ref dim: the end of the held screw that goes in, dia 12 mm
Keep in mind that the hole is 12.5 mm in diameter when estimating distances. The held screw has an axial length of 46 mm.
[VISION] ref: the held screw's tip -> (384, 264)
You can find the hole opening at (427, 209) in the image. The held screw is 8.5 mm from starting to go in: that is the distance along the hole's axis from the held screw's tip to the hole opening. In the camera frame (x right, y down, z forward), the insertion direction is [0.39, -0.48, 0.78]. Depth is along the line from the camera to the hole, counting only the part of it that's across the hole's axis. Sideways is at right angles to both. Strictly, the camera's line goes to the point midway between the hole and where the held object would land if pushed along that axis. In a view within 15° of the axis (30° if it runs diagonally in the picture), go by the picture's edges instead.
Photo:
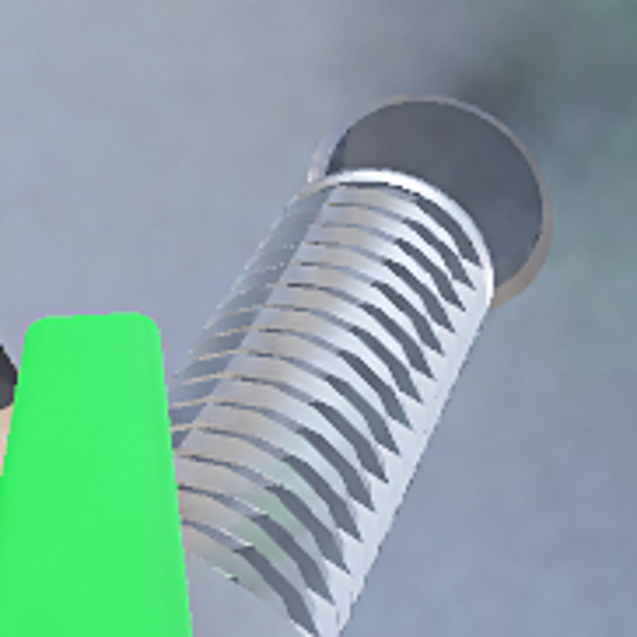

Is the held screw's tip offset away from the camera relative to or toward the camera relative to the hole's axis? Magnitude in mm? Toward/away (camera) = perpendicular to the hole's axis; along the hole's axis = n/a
1 mm toward

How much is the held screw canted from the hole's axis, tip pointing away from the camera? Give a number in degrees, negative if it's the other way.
-1

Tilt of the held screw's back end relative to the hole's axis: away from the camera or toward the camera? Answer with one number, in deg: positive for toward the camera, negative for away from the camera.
-1

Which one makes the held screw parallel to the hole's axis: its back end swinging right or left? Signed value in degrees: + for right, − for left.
-1

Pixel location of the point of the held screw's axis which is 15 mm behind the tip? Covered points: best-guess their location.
(292, 429)

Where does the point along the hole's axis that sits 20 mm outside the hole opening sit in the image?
(316, 402)

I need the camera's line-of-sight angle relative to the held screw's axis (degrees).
35

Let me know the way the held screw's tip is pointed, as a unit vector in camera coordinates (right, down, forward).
[0.39, -0.50, 0.77]

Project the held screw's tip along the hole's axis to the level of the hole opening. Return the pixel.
(427, 190)

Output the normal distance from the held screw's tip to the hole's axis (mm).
1
